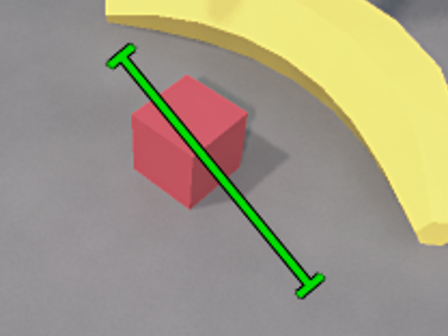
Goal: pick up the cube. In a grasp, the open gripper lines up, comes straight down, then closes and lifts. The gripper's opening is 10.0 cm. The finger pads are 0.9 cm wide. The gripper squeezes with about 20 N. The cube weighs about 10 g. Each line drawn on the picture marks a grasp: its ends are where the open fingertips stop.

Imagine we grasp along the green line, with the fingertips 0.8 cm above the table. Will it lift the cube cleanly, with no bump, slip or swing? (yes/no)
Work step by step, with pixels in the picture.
Open fingertips: [121, 56] and [309, 285]
Way in: clear.
The fingers overlap it by 1.5 cm from their tips.
Width at the pads: 2.4 cm
Once gripped, the pads press on it about 10° from head-on.
Weight: about 10 g
Center of mass: [188, 141], 0.3 cm horizontally from the middle of where it's gripped
The pads can hold that.
Answer: yes
